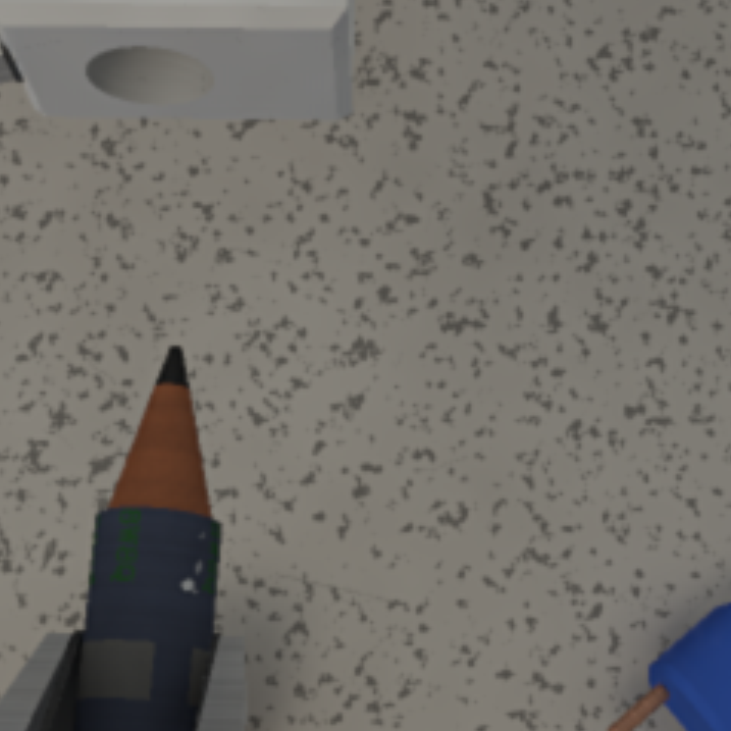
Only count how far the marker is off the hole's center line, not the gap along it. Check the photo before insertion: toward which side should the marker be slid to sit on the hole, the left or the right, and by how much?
The left, 5 mm
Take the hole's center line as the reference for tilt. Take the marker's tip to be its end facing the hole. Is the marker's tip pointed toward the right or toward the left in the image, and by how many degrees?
Toward the right, 3°
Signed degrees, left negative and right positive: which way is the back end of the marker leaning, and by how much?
-3°
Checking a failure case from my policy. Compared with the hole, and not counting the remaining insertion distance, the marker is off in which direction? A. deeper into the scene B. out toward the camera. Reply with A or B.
A
